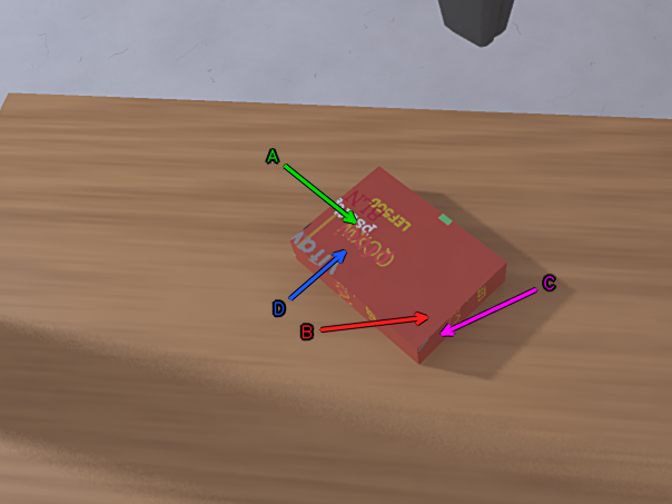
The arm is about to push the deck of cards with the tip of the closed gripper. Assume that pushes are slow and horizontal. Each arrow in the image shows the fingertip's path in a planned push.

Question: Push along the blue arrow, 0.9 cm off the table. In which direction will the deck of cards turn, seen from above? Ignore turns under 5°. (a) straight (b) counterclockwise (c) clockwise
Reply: c
